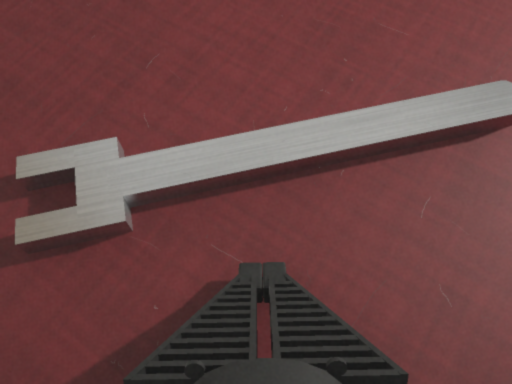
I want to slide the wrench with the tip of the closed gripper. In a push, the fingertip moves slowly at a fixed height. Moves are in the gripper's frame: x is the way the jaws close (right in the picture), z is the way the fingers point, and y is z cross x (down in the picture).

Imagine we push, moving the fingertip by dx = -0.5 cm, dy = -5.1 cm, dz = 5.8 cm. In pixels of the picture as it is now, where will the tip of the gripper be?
[248, 121]

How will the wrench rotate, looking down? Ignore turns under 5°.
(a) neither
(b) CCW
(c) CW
c
